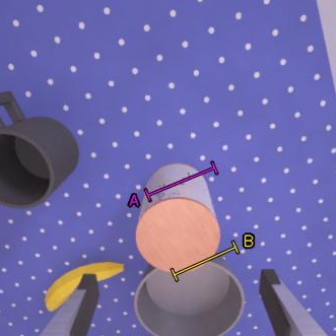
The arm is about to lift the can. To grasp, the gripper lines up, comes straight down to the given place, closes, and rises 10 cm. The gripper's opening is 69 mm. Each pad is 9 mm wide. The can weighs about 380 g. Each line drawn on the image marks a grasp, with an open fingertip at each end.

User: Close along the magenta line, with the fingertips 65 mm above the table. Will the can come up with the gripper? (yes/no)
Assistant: no
